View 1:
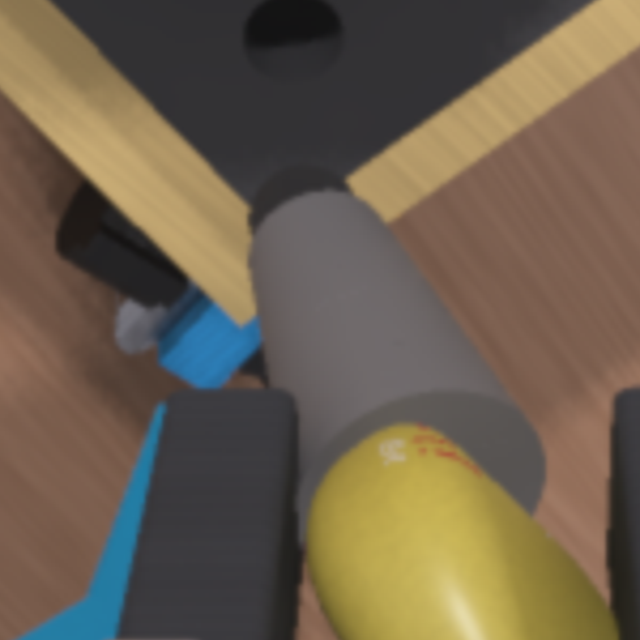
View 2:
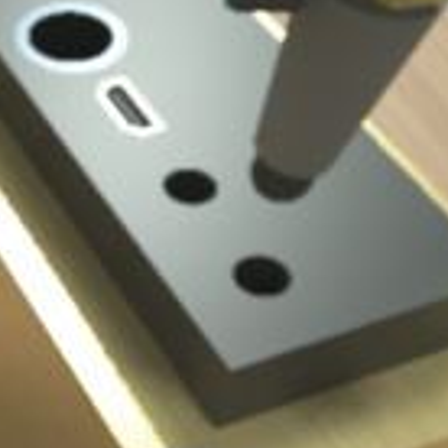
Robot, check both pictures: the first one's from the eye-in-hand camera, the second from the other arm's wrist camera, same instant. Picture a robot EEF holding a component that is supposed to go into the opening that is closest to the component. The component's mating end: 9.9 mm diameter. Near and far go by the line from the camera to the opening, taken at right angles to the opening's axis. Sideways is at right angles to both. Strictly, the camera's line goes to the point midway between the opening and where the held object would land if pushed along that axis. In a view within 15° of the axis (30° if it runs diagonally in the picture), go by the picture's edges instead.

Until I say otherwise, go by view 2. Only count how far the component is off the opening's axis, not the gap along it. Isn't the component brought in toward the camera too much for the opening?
Yes
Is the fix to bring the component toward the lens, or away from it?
Away from the lens, 4.4 mm.
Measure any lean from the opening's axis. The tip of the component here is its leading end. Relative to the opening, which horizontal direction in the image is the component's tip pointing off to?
Left
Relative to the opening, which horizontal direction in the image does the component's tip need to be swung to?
Right
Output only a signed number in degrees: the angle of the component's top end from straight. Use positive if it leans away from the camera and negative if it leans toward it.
-2
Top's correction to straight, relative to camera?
2° away from the camera.
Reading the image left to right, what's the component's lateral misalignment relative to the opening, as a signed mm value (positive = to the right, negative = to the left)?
-1.3 mm
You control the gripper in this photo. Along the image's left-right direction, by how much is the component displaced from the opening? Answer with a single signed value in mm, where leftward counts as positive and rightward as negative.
+1.3 mm
